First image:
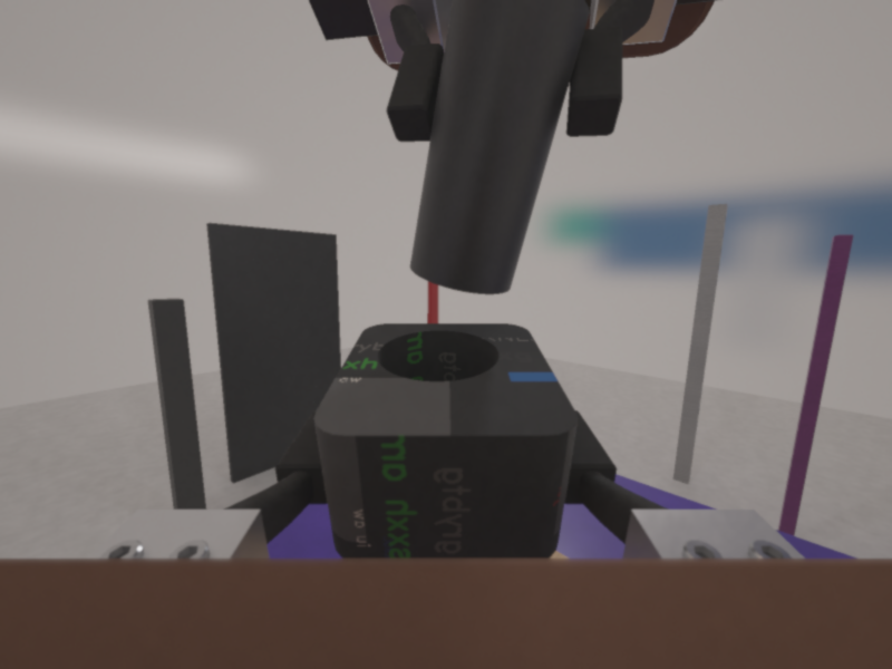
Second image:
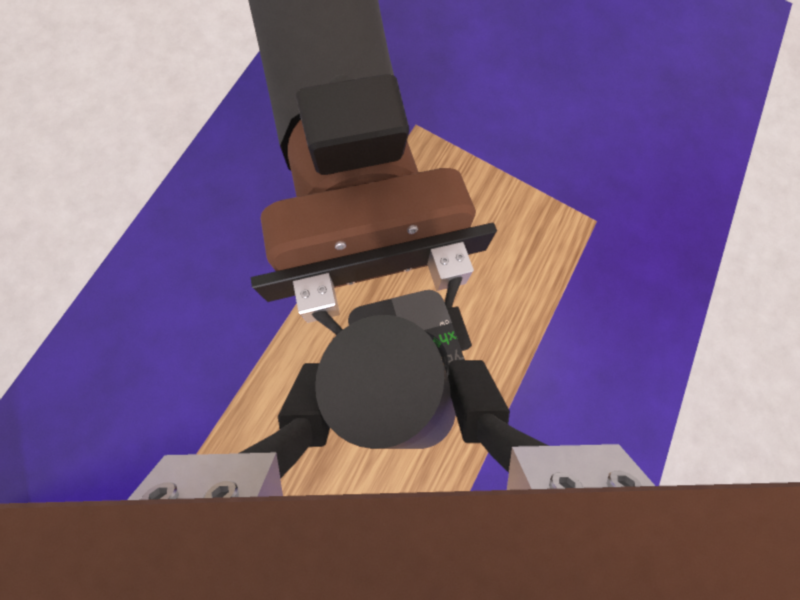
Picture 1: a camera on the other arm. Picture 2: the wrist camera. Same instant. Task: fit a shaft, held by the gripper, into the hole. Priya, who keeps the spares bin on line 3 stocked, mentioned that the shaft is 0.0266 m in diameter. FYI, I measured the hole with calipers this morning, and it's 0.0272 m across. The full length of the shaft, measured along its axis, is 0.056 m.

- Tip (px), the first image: (460, 275)
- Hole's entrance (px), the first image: (438, 352)
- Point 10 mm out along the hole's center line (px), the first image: (438, 310)
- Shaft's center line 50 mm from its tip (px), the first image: (513, 40)
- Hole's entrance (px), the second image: (415, 360)
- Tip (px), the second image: (417, 407)
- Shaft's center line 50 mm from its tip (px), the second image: (384, 381)
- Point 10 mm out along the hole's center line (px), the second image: (416, 354)
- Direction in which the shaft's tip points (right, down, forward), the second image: [0.19, 0.40, 0.89]
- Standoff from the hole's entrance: 13.3 mm
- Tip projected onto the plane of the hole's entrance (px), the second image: (415, 411)
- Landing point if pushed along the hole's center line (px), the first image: (459, 323)
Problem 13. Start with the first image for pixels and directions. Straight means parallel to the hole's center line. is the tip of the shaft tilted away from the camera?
yes
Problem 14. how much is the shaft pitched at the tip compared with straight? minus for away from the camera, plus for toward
-3°
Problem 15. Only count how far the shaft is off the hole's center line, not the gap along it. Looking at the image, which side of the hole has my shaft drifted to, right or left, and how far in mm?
Right, 5.3 mm
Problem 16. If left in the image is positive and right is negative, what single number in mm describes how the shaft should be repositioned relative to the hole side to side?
+5.3 mm
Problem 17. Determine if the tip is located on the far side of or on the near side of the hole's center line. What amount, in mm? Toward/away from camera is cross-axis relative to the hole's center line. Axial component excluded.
Far side, 19.1 mm
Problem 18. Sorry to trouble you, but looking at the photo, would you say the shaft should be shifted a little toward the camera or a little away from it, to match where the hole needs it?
toward
